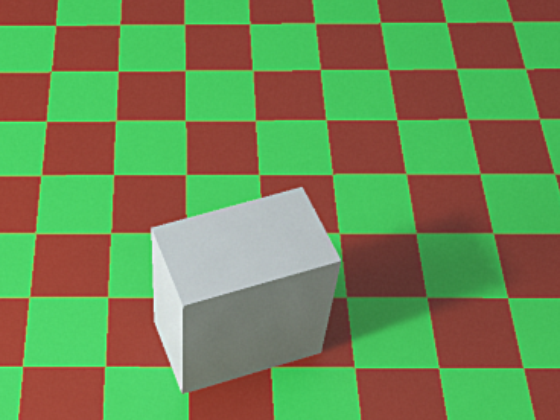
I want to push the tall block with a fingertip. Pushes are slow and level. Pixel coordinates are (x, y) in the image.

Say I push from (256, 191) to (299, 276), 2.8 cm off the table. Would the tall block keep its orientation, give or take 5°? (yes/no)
no
